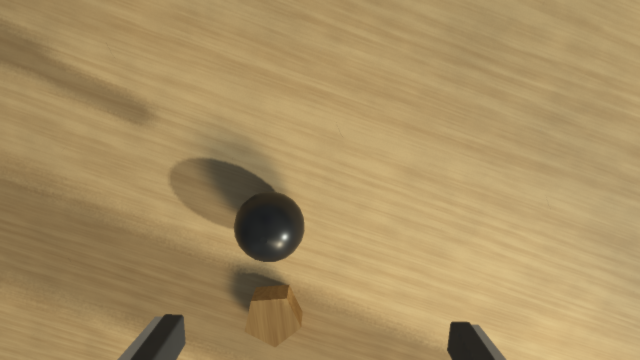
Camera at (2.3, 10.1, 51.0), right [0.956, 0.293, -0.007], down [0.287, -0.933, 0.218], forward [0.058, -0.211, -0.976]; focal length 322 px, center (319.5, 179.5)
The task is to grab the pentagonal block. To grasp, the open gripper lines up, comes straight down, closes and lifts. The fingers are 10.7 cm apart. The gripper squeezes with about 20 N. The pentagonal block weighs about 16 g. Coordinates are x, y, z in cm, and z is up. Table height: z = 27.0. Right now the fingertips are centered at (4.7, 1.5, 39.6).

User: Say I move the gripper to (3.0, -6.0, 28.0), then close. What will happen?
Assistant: It's held firmly, and lifts cleanly.
